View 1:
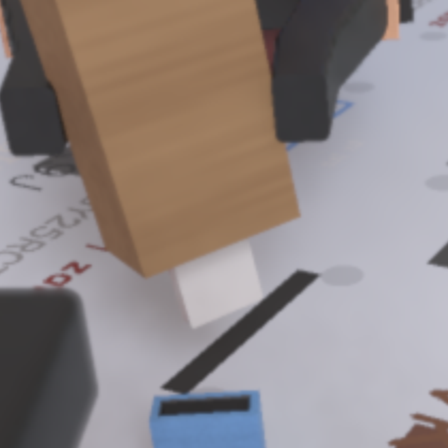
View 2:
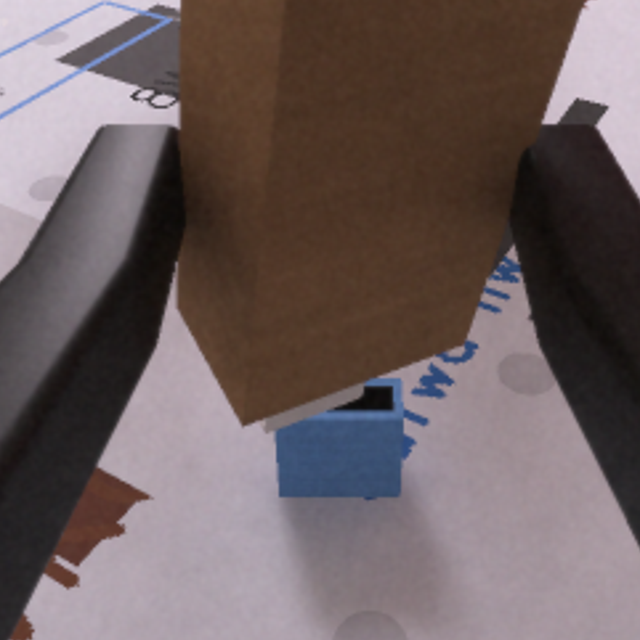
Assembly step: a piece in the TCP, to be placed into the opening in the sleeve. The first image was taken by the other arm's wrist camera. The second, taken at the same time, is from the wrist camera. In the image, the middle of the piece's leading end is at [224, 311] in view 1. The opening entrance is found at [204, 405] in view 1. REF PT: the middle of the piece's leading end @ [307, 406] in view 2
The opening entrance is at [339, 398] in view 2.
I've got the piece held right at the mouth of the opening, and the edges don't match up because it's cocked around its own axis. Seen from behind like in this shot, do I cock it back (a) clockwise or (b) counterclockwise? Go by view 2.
a
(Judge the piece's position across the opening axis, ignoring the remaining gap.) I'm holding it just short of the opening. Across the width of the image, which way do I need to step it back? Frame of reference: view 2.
To the right.
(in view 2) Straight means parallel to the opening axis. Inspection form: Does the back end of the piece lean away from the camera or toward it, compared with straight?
The back end leans 4.3° toward the camera.
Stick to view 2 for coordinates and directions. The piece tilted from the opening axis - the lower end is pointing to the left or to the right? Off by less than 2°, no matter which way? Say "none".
Left
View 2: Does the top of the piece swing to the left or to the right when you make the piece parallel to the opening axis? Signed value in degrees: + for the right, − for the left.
-7.7
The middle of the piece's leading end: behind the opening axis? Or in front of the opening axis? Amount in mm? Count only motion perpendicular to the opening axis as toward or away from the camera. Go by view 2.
In front, 12 mm
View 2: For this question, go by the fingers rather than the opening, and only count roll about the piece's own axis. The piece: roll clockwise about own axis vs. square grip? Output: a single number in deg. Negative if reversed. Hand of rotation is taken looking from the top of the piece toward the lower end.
-29.8
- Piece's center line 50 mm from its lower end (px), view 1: [146, 29]
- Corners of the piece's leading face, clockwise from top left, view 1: [186, 322], [253, 294], [261, 299], [193, 328]
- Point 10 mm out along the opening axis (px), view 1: [197, 356]
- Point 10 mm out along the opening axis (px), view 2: [338, 348]
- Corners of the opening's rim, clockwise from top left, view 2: [287, 387], [390, 387], [391, 409], [286, 409]
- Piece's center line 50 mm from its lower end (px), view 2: [366, 75]
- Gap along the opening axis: 12 mm
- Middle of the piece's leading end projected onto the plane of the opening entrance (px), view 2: [309, 465]
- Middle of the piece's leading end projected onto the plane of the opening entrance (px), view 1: [231, 366]
